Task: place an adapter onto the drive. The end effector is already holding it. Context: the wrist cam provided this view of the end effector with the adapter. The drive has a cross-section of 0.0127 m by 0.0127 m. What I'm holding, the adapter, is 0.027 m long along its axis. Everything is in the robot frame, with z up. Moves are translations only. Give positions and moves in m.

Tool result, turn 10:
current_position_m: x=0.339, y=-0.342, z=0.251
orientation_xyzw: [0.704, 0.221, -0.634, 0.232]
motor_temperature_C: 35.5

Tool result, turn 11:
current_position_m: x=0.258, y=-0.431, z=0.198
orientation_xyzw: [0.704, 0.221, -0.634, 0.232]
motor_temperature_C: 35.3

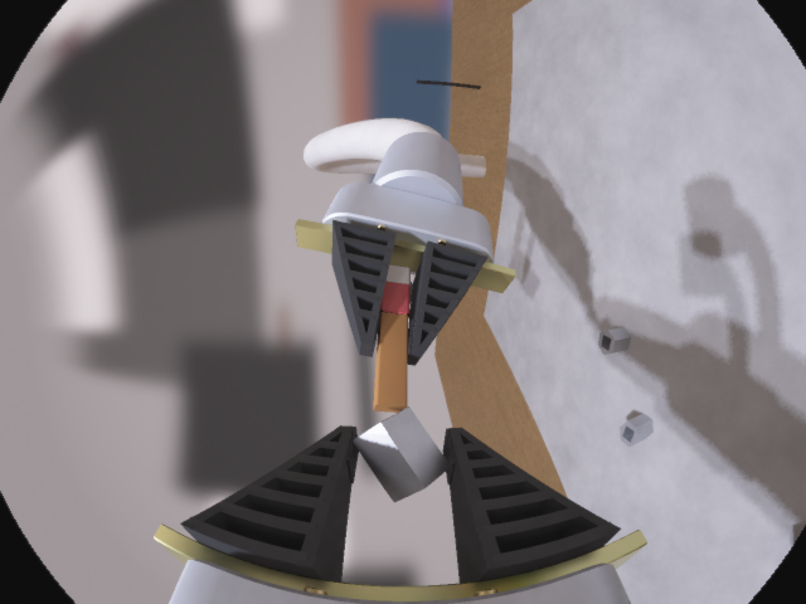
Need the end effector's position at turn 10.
x=0.339, y=-0.342, z=0.251
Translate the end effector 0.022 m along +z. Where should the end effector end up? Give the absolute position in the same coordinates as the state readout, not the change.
x=0.258, y=-0.431, z=0.220
